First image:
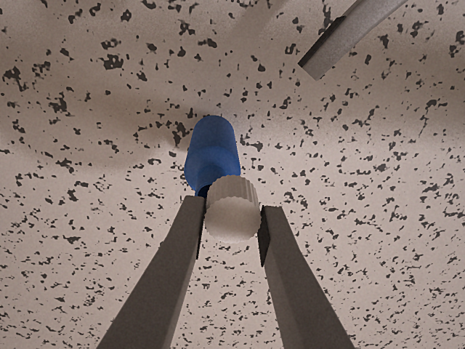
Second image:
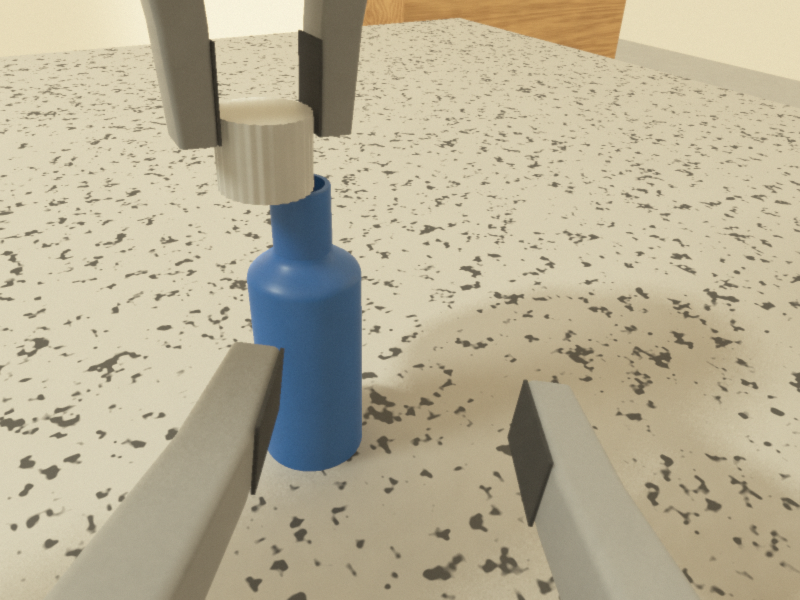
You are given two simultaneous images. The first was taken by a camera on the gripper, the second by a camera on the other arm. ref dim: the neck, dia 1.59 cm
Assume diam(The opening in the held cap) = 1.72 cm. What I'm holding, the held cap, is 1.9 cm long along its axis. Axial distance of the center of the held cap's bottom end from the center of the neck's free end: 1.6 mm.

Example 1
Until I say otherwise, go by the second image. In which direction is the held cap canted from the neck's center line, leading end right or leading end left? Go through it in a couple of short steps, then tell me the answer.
Leading end at (266, 186)
10 mm back along its center line: (264, 146)
If it were straight, that would be at (262, 146)
The difference has a component of 1.6 px right
At about 4.31 px/mm, that's 1.6 / 4.31 = 0.4 mm
Its back end leans asin(0.4 / 10) = 2° that way, so its leading end points left
So: left

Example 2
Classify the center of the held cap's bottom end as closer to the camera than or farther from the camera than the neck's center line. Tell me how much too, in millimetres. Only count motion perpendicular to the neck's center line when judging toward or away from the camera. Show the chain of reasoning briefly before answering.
The second image: leading end at (266, 186), neck at (299, 183)
The first image: leading end at (232, 197), neck at (211, 196)
Let g be the gap along the axis, d the offset away from the second image's camera, and s the offset to the right in the second image
s ≈ -8.2 mm
In the second image it looks -0.4 mm out along the axis: 0.92 g + 0.38 d + 0.01 s = -0.4
In the first image it looks -0.1 mm out along the axis: 0.52 g + 0.78 d - 0.35 s = -0.1
Solving: g = 1.7 mm, d = -4.9 mm
So: 4.9 mm closer

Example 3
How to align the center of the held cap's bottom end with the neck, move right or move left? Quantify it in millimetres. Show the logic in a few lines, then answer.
Leading end at (266, 186), neck at (299, 183)
Gap along the axis ≈ 1.6 mm
Pushed straight on, it lands at (266, 192)
Its miss has a component of 33.2 px left
Scale that way ≈ 4.06 px/mm
Offset = 33.2 / 4.06 = 8.2 mm
So: 8.2 mm right
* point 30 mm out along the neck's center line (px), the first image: (210, 239)
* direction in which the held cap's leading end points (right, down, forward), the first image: [-0.01, -0.44, 0.90]
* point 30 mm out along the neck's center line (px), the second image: (292, 60)
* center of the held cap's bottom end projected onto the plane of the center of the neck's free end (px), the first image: (232, 195)
